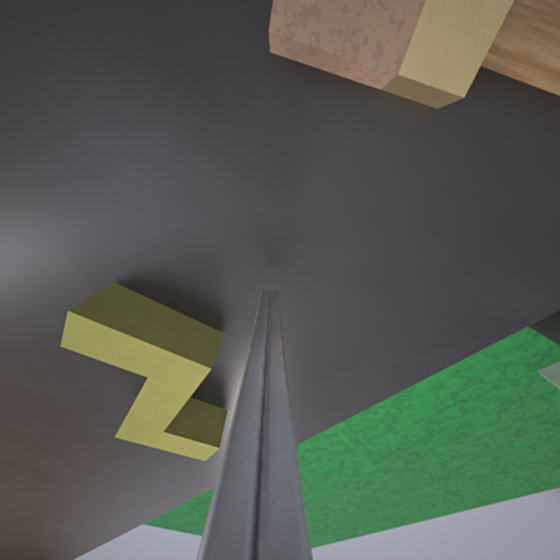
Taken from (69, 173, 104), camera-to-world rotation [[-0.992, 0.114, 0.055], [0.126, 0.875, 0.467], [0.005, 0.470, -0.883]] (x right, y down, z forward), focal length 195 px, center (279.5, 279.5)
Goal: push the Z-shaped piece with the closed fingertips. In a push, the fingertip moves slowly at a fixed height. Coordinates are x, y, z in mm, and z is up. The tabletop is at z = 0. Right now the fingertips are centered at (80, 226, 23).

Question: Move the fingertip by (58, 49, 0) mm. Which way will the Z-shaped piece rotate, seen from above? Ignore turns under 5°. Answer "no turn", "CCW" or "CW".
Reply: no turn

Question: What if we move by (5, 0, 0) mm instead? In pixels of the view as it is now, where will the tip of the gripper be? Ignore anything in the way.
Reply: (259, 299)

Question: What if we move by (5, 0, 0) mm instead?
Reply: (260, 299)

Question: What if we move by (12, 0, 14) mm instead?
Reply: (241, 319)
